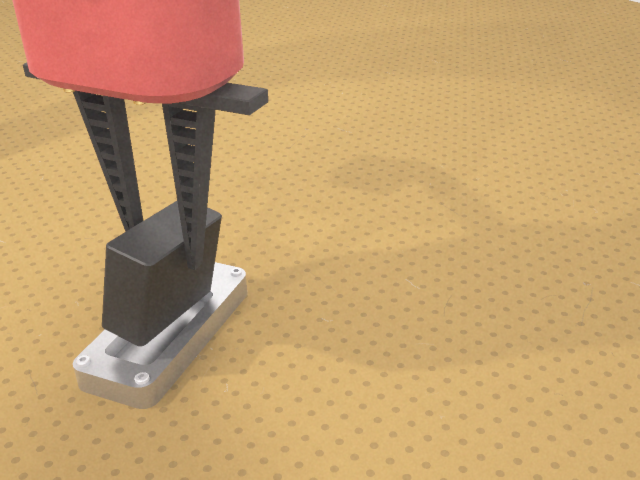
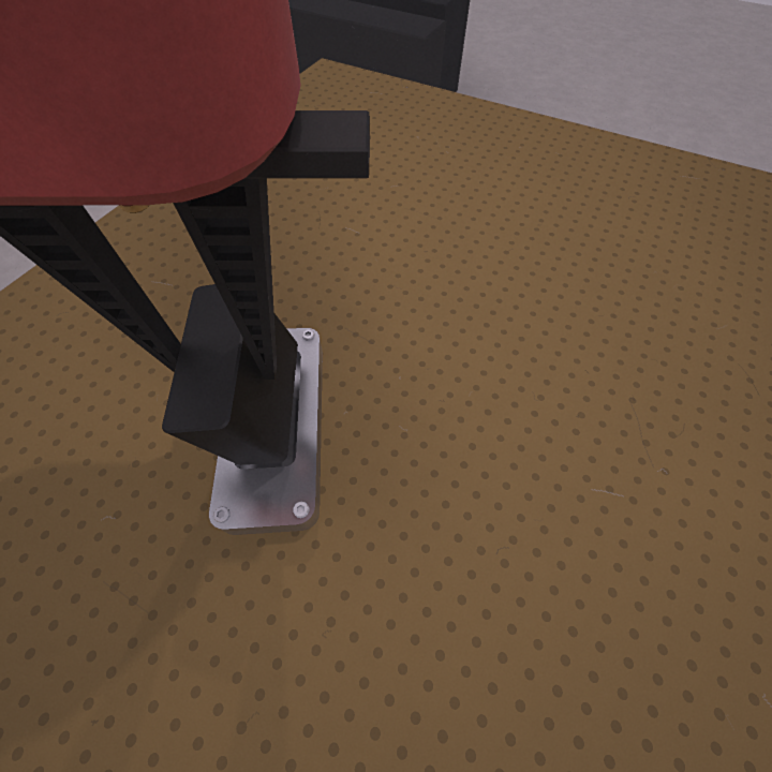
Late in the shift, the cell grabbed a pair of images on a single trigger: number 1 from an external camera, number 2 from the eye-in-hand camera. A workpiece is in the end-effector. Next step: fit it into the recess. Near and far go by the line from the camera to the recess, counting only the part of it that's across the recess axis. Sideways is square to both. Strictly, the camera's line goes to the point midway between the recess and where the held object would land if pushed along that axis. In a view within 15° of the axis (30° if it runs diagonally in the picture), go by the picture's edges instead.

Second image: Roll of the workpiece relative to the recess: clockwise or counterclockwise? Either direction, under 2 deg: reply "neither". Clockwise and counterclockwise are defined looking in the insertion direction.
Clockwise

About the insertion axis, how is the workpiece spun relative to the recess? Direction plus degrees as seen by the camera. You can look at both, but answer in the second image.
CW 4°

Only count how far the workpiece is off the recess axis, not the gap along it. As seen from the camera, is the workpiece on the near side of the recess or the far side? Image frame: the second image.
near

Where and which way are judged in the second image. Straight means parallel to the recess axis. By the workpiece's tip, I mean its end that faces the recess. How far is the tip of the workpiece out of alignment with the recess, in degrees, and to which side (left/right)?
13 degrees, right

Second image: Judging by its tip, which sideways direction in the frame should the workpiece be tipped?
Left

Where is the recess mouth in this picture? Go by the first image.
(161, 321)

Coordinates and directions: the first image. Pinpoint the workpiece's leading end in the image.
(159, 307)

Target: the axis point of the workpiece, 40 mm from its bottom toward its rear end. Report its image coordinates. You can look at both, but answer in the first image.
(166, 238)

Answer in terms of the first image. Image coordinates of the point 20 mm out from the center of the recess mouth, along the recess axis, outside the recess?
(155, 287)

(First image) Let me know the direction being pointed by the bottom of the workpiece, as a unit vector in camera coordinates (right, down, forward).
[-0.20, 0.83, 0.52]

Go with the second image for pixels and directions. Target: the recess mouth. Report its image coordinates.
(270, 404)

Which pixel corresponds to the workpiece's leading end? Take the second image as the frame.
(268, 399)

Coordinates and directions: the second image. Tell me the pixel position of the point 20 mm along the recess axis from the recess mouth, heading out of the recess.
(258, 382)

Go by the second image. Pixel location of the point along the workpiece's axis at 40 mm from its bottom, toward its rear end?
(217, 357)

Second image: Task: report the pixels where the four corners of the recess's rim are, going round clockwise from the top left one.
(248, 352), (301, 349), (295, 466), (232, 469)

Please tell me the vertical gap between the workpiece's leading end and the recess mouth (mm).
7 mm

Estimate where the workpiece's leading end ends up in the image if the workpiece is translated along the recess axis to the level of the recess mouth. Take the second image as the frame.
(272, 406)

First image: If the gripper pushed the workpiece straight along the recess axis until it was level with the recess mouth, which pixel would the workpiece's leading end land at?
(161, 319)

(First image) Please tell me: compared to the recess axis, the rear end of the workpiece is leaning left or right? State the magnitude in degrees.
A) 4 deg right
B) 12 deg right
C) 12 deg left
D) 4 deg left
B

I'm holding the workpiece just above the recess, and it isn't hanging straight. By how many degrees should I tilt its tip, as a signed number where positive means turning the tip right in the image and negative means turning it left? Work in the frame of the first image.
12°
